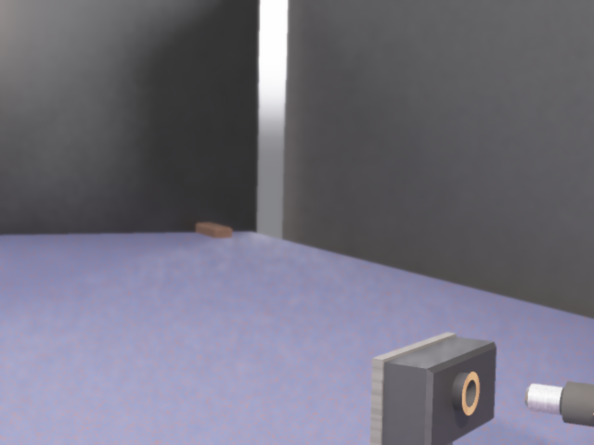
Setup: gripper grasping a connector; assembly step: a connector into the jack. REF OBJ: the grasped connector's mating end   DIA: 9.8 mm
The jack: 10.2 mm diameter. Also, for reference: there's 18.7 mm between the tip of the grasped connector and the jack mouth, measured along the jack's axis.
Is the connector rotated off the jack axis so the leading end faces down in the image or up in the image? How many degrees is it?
Down, 1°
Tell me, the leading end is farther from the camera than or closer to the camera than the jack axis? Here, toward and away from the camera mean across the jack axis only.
Farther
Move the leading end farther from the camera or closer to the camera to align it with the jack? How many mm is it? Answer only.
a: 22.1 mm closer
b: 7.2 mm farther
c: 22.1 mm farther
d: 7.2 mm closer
d
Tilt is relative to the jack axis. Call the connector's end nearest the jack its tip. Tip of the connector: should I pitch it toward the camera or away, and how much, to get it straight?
Away, 4°
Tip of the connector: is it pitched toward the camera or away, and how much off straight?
Toward, 4°
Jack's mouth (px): (470, 393)
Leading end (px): (527, 396)
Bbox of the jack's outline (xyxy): [465, 379, 476, 407]
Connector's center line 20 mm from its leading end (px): (583, 404)
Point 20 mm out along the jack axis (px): (523, 402)
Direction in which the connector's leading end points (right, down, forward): [-0.88, -0.05, 0.48]
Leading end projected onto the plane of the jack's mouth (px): (478, 389)
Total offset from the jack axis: 7.5 mm
